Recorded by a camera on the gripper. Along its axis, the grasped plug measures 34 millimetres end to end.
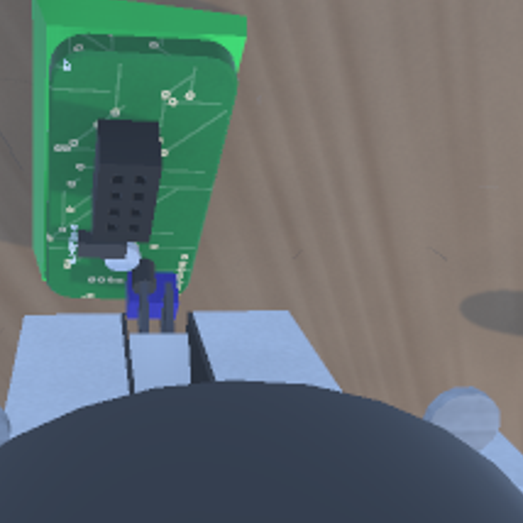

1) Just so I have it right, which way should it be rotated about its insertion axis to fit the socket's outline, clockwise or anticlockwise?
Clockwise

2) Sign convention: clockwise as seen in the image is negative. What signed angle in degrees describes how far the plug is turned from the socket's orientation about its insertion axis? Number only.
4

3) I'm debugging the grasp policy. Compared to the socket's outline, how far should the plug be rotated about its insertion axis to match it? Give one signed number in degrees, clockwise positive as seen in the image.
4°

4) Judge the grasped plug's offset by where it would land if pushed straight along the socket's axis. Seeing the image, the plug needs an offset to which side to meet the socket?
The left

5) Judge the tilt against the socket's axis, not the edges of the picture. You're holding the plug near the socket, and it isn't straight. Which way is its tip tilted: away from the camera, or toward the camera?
toward

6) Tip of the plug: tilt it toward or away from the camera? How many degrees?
Away, 8°

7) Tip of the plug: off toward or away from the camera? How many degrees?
Toward, 8°
